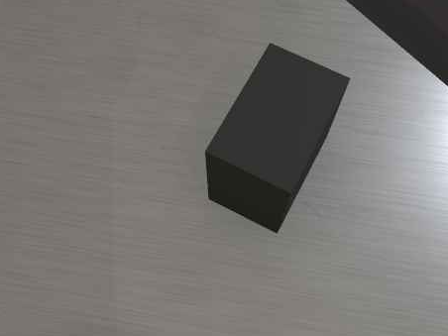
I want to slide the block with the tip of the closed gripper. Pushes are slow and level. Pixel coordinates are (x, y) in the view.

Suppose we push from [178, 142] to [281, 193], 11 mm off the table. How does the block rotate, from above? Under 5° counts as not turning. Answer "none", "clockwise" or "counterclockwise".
counterclockwise
